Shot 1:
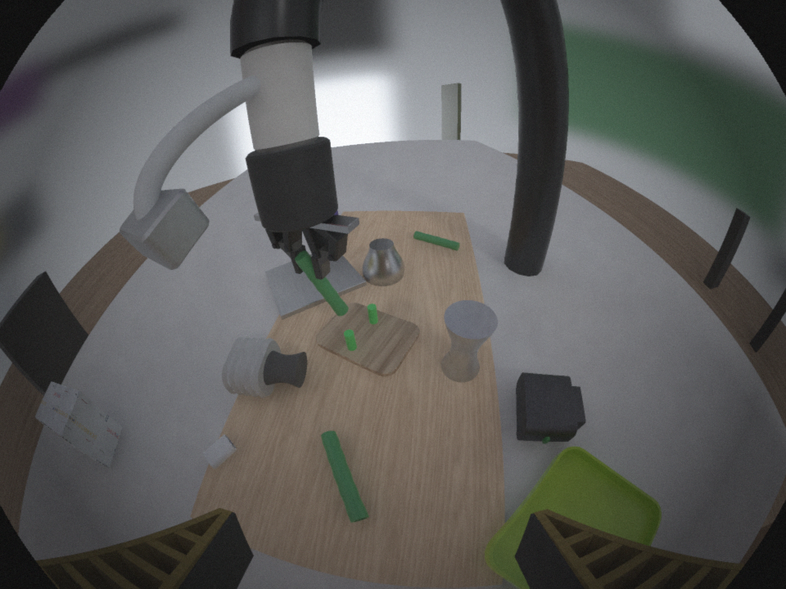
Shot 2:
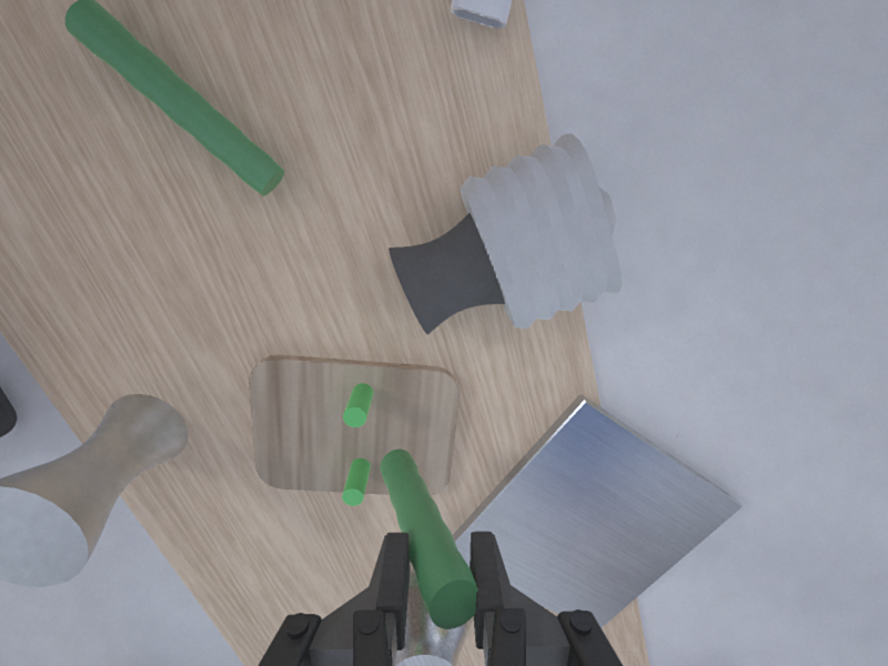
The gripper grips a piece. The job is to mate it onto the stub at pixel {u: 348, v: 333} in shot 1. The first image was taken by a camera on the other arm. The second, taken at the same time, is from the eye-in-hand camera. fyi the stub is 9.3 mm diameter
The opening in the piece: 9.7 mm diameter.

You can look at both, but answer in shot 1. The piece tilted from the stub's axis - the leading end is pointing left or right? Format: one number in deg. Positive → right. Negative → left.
+19

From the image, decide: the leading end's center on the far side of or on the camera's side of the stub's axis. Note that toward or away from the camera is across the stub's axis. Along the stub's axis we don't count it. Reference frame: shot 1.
far side

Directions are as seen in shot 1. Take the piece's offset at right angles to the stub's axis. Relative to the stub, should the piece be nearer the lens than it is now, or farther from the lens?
Nearer

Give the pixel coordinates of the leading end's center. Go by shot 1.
[342, 310]

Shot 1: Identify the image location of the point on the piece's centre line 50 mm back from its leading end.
[315, 274]

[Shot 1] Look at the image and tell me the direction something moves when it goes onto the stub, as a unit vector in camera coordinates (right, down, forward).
[0.05, 0.75, 0.65]

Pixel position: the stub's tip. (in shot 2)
[354, 417]

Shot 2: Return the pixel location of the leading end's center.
[397, 464]

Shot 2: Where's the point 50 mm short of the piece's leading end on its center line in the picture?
[429, 543]

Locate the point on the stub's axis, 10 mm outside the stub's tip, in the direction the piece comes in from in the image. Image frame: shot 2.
[349, 431]

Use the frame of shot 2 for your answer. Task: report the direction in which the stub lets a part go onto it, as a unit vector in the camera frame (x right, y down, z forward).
[-0.03, -0.34, 0.94]

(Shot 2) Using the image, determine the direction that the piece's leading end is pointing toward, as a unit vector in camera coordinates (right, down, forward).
[-0.29, -0.14, 0.95]

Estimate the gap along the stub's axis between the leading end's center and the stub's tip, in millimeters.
6.2 mm

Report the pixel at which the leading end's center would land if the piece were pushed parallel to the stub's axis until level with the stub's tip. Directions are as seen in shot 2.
[398, 455]

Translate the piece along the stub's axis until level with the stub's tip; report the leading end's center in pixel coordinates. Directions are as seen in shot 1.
[343, 315]

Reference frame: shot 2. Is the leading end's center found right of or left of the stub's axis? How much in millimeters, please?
right, 20.4 mm

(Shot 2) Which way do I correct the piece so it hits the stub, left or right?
left
